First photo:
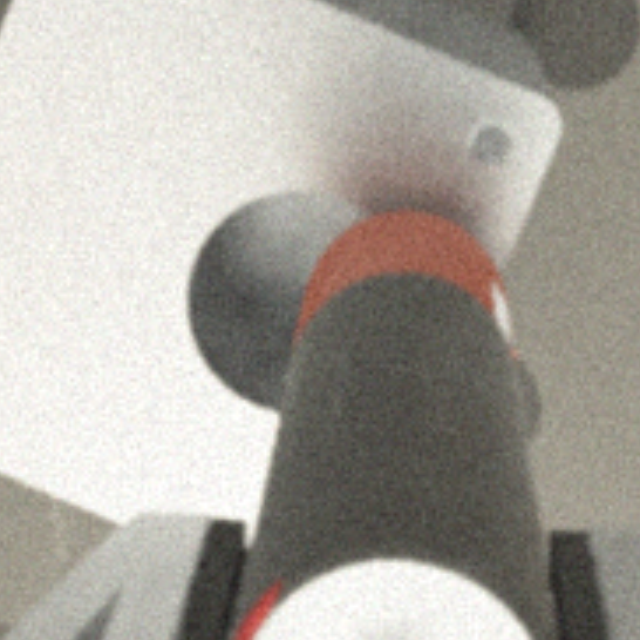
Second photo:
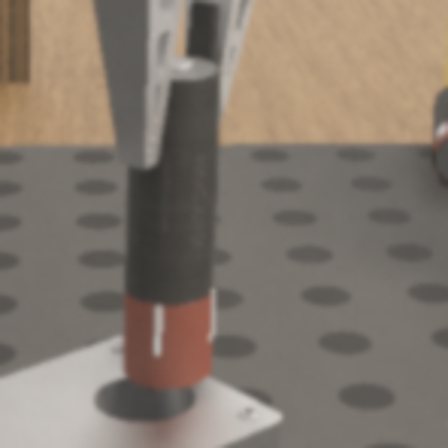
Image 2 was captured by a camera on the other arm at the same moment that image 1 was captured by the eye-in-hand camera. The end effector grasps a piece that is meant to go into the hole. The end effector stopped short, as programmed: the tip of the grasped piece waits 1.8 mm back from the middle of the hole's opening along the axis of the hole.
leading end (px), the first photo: [405, 311]
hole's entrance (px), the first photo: [297, 303]
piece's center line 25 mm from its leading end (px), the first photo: [401, 418]
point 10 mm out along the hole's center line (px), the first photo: [289, 340]
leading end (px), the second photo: [167, 370]
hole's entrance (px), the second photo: [144, 398]
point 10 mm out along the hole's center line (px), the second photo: [145, 352]
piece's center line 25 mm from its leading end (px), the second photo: [170, 257]
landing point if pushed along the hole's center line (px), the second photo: [166, 378]
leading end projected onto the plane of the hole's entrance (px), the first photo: [405, 304]
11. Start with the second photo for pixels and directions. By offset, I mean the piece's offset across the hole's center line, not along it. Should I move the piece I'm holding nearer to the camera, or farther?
I should move it nearer.
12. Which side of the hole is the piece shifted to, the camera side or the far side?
The far side, 9 mm.
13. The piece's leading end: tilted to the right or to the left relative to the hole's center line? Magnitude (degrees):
0.0 degrees
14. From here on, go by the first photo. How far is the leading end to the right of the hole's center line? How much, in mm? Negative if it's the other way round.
10
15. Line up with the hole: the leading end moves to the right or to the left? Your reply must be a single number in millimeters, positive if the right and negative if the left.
-10
